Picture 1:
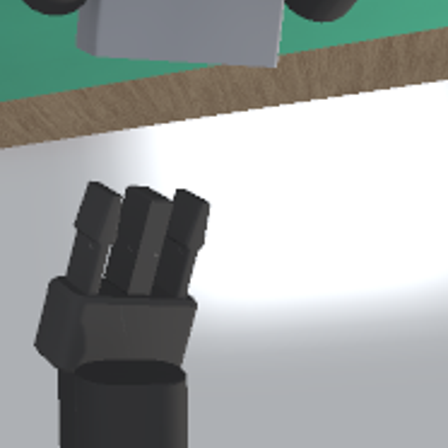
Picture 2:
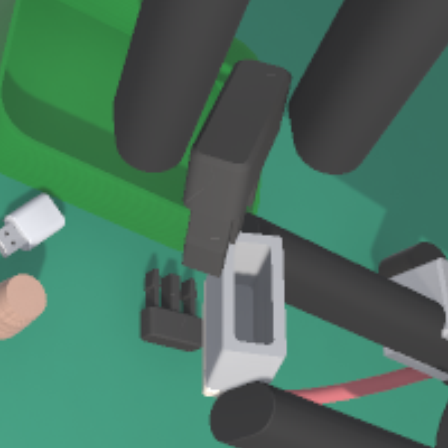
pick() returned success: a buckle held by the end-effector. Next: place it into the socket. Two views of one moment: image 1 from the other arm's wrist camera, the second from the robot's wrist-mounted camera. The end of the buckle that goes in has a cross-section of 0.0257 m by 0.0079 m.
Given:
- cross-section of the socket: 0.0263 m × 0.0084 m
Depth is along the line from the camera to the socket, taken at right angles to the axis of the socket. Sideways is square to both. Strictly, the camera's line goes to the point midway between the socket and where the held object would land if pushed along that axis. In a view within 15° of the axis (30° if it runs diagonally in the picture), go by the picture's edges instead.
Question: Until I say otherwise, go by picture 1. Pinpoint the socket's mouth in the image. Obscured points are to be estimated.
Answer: x=173, y=56
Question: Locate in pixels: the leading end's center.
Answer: x=150, y=192
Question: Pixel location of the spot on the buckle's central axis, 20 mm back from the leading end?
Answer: x=124, y=292
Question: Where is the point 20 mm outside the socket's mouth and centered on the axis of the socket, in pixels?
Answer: x=161, y=170
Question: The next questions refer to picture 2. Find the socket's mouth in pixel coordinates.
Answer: x=253, y=291
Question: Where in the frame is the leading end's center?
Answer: x=218, y=231
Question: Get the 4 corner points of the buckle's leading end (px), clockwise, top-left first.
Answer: x=217, y=187, x=254, y=199, x=219, y=278, x=181, y=264
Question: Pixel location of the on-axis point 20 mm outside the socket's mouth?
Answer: x=274, y=244
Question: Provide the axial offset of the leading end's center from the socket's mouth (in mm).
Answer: 26.9
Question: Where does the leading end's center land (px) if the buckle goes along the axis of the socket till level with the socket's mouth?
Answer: x=195, y=295
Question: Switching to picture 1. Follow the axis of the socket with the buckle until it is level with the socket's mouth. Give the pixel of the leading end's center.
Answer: x=165, y=48
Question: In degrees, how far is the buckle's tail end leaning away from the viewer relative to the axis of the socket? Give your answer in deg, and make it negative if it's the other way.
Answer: 1
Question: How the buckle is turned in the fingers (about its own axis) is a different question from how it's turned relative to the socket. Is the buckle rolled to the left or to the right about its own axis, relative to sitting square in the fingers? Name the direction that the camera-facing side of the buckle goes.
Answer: right
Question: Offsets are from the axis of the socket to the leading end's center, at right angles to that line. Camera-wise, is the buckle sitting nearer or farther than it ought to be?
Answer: farther
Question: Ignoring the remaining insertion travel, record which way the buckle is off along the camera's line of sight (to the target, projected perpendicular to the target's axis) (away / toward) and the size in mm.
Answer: Away, 13.0 mm
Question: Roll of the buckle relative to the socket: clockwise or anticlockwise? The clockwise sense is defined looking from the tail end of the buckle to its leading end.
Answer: clockwise
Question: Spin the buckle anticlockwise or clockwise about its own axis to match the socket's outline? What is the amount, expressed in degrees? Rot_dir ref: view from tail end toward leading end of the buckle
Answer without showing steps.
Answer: 19° anticlockwise
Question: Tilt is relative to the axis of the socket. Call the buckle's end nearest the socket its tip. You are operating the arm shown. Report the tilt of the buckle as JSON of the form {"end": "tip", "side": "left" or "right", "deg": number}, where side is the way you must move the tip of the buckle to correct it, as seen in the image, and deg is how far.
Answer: {"end": "tip", "side": "left", "deg": 8}
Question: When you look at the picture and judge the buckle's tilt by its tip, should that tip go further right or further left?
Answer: The tip should go further left.
